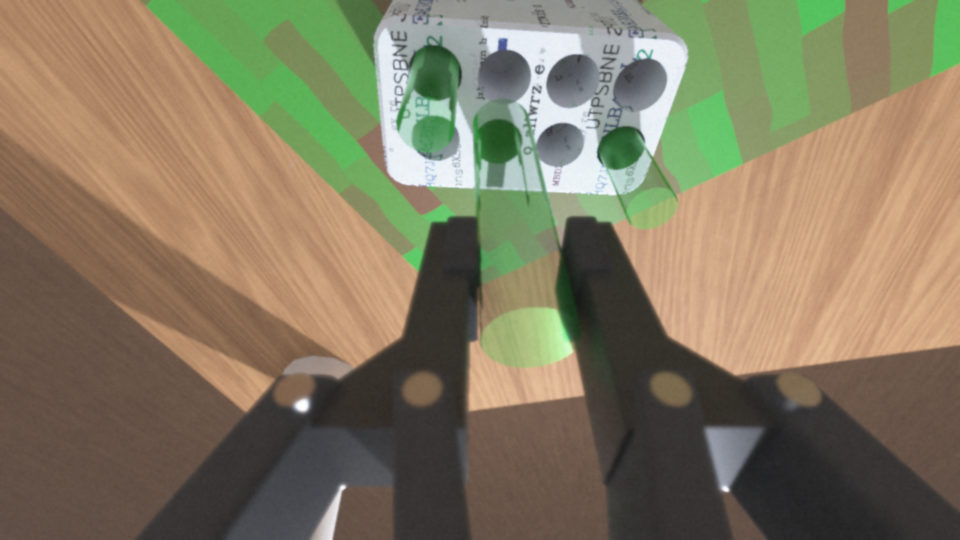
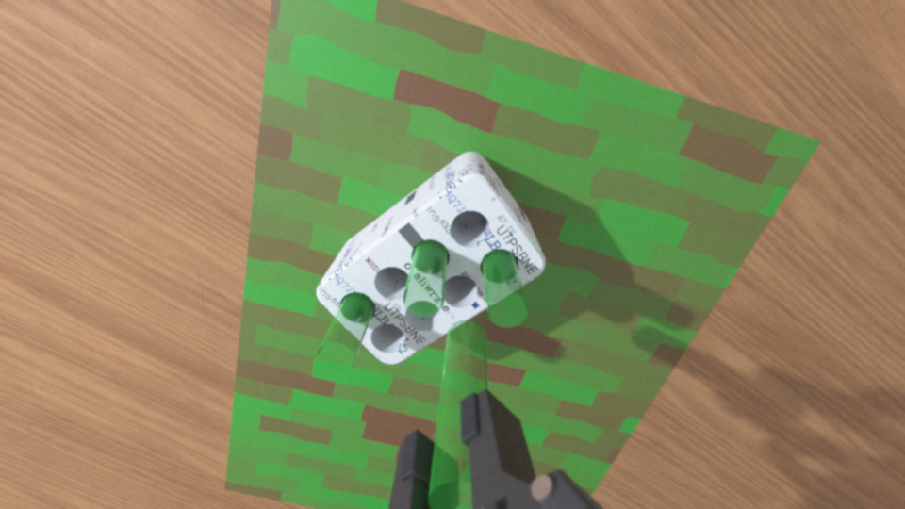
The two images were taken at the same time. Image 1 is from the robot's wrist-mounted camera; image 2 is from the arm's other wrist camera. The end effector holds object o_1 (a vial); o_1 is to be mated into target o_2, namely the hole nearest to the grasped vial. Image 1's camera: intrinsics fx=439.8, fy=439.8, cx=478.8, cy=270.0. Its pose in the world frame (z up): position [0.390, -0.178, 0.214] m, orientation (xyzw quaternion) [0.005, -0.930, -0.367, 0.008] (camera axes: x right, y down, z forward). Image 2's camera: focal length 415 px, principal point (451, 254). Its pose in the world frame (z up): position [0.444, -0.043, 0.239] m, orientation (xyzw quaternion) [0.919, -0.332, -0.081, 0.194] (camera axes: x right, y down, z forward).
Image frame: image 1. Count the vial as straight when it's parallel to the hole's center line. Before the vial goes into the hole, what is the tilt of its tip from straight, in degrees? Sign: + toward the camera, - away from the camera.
+2.0°
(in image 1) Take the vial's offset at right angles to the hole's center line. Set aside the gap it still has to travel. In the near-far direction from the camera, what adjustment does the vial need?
Move it farther from the camera.
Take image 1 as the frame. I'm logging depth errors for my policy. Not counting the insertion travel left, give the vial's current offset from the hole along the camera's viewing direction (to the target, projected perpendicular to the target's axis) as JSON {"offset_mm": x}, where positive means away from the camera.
{"offset_mm": -1}
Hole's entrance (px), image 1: (504, 78)
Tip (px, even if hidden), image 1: (501, 125)
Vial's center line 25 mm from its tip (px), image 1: (507, 174)
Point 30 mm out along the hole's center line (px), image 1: (509, 114)
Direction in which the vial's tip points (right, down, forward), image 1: [-0.03, -0.70, 0.71]
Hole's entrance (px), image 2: (460, 291)
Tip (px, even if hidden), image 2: (466, 335)
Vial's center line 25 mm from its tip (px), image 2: (465, 375)
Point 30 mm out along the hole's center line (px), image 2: (459, 325)
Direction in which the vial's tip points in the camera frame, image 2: [0.05, -0.40, 0.92]
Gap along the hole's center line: 39 mm
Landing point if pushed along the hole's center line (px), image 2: (465, 289)
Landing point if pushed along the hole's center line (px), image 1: (495, 75)
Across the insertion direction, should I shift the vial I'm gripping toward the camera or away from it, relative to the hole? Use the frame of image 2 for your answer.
I should shift it away from the camera.
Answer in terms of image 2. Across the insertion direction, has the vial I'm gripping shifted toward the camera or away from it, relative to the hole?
It has shifted toward the camera.
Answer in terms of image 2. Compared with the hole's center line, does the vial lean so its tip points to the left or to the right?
Right
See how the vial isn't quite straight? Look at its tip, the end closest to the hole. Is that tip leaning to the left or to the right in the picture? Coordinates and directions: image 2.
Right
